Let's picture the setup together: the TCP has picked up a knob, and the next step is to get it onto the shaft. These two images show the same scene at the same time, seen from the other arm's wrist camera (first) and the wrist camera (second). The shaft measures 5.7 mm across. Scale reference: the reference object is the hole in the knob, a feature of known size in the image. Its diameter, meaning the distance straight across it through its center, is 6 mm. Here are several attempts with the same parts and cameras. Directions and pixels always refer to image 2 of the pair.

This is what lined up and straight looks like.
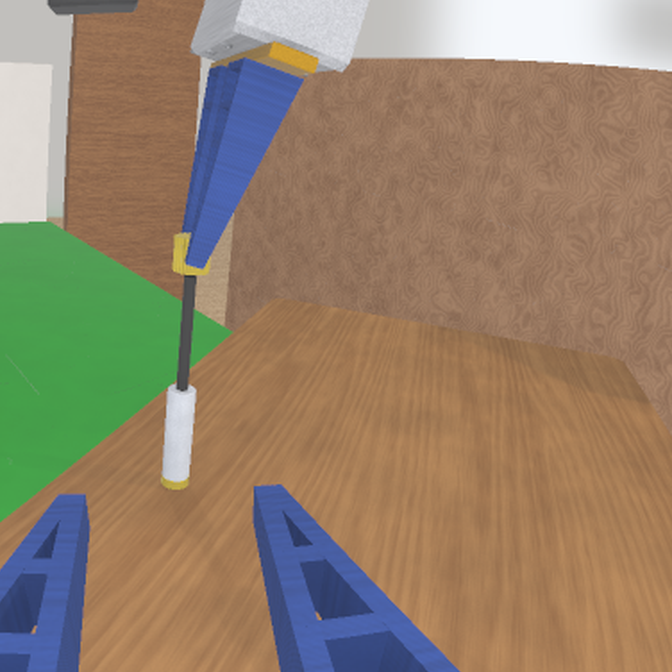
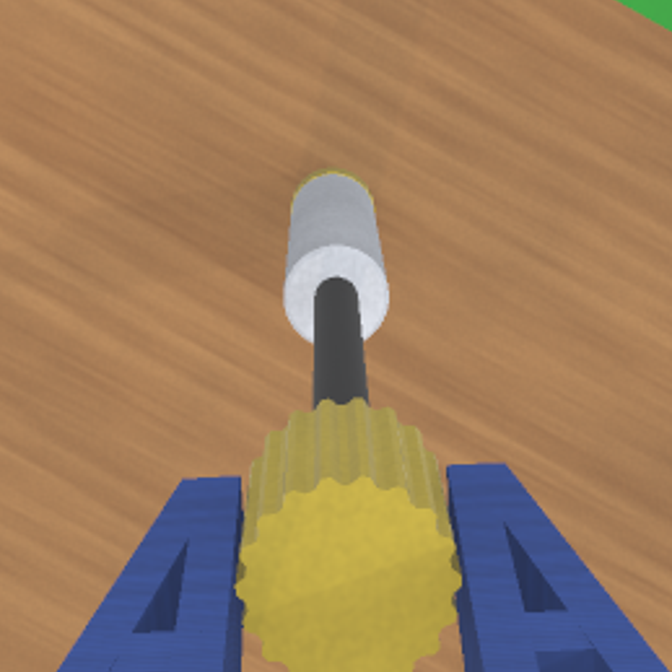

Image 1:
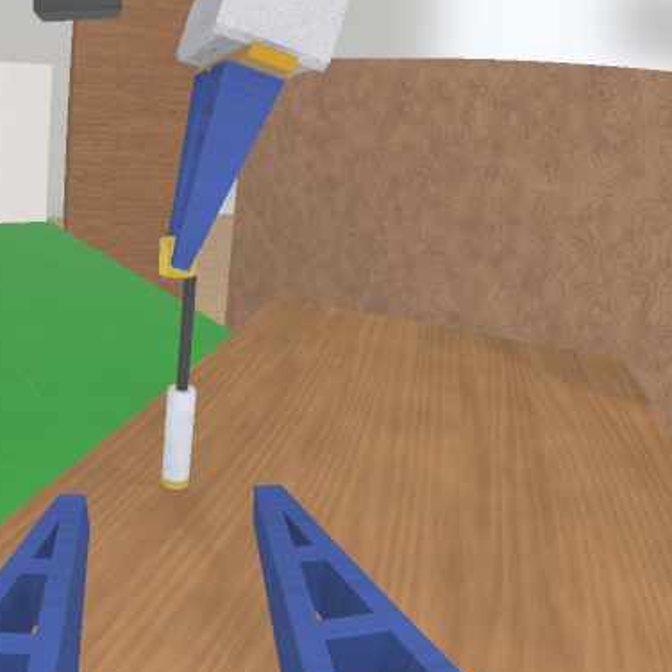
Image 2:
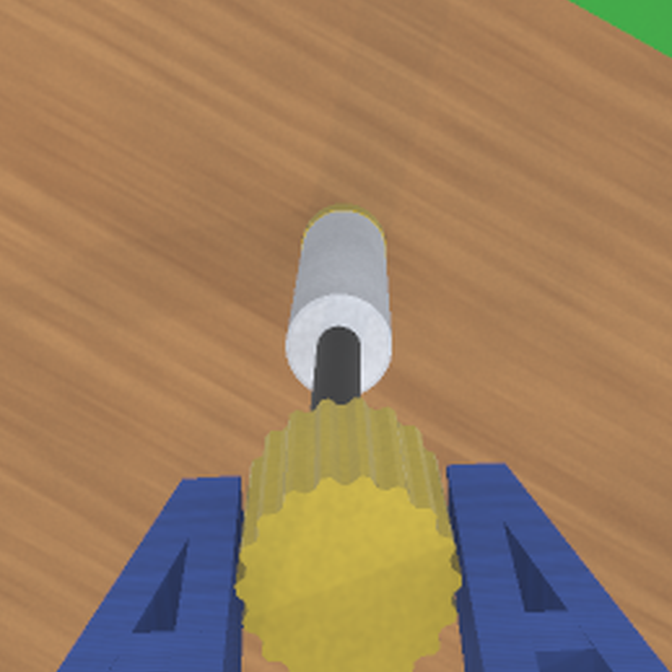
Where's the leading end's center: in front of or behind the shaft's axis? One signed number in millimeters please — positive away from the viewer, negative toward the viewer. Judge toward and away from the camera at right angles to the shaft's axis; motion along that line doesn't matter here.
-6
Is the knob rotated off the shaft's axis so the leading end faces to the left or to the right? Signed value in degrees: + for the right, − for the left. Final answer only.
-2

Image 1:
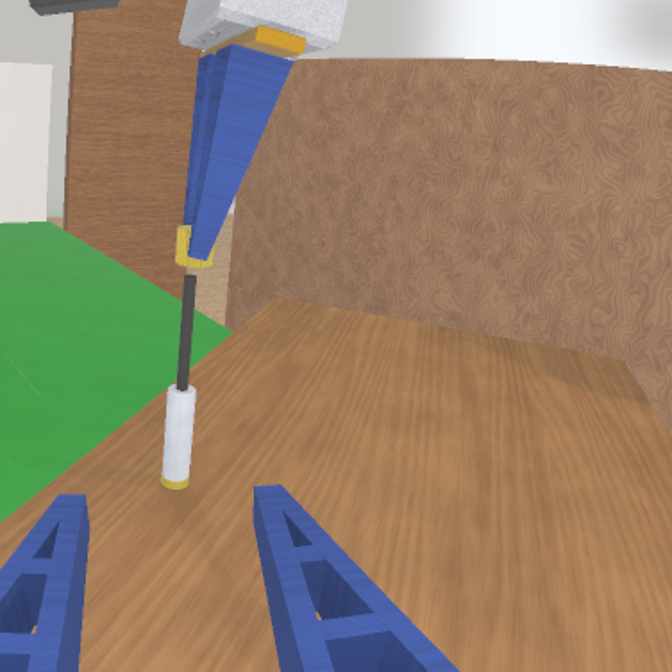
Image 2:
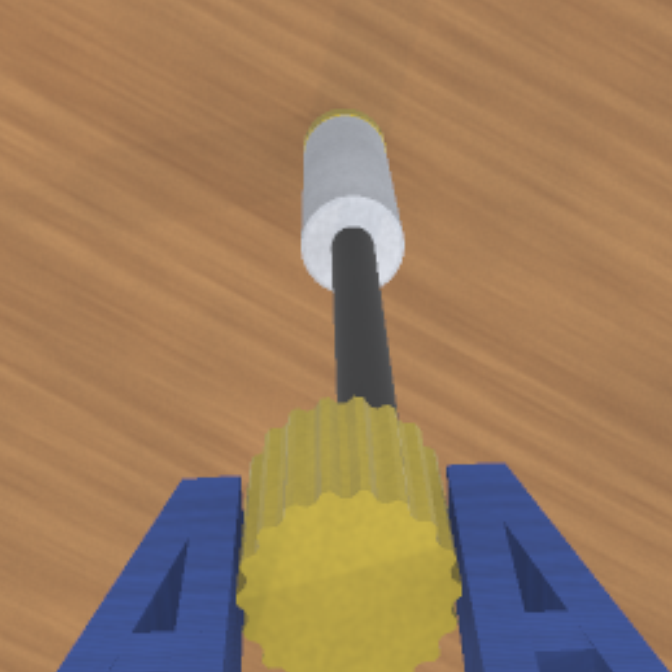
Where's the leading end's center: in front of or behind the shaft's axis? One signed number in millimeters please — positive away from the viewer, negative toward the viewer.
1
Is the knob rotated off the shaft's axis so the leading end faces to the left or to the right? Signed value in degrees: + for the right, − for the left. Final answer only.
0

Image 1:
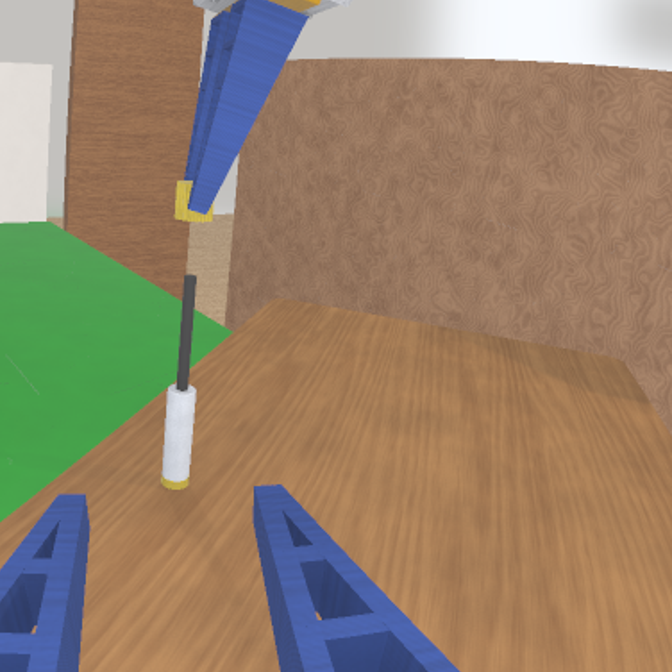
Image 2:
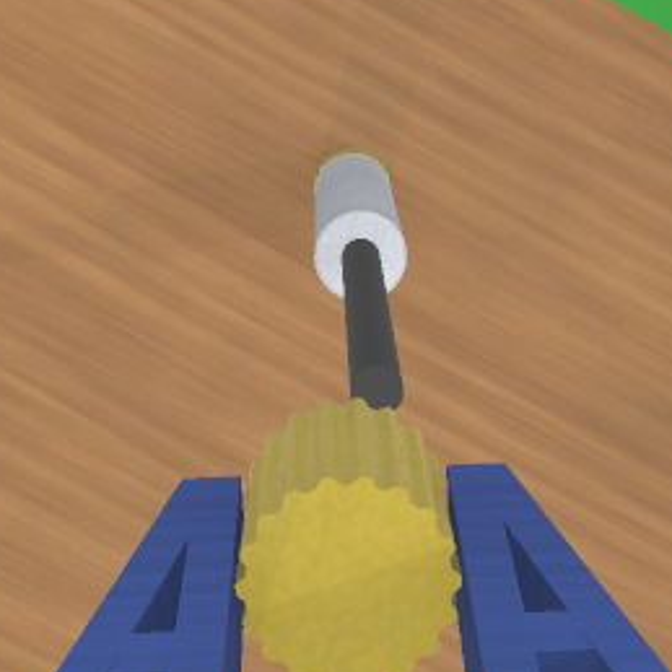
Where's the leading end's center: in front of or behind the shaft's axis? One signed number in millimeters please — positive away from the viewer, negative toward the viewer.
-1
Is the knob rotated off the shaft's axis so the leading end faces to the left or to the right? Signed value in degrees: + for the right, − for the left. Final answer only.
0

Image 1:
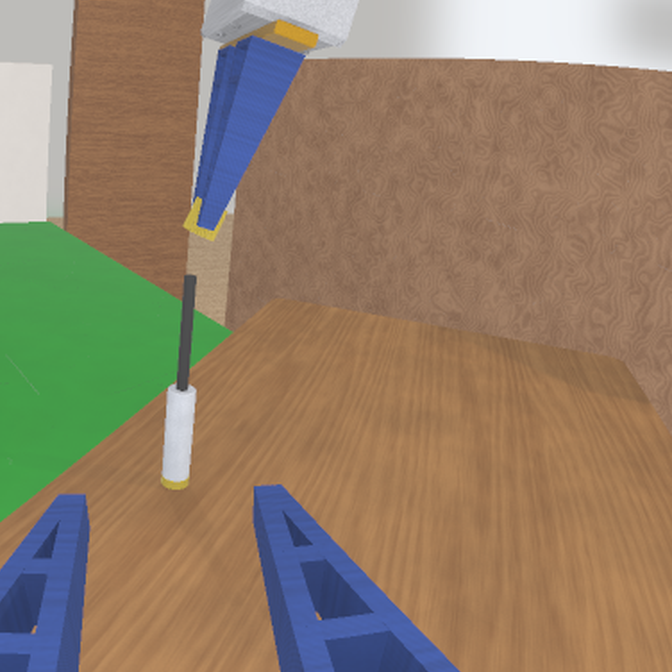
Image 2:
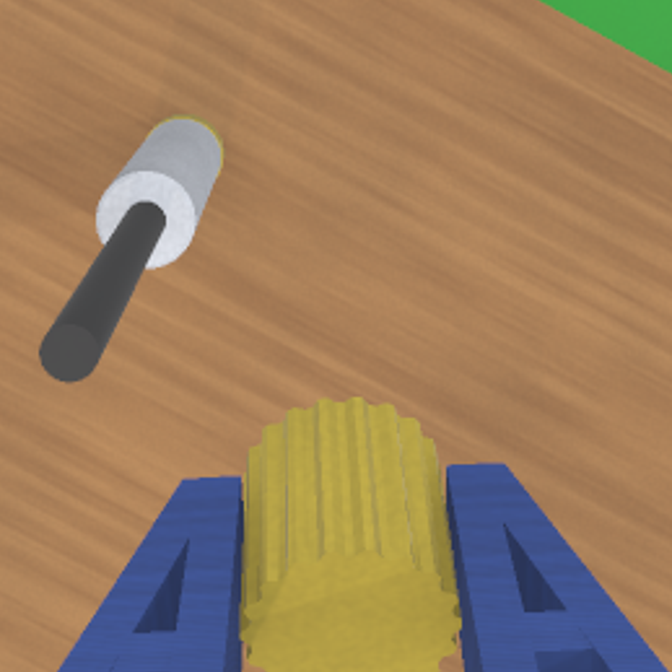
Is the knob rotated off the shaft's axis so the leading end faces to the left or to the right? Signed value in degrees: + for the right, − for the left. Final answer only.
-7

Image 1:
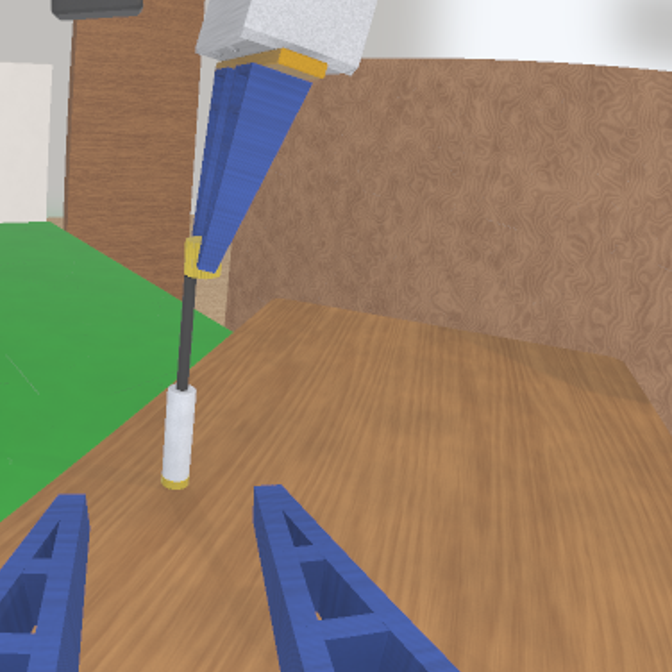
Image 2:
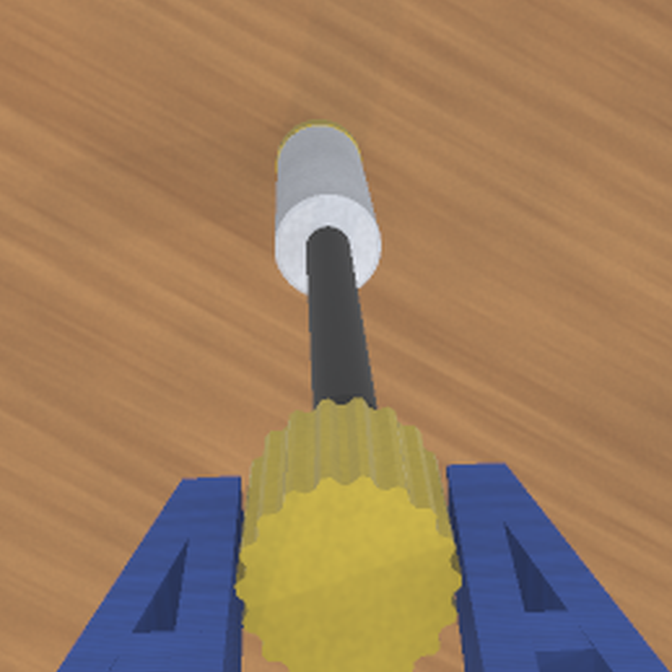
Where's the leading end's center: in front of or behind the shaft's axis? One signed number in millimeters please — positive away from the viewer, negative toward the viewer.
5
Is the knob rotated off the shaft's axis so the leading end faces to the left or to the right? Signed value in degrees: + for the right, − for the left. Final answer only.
1
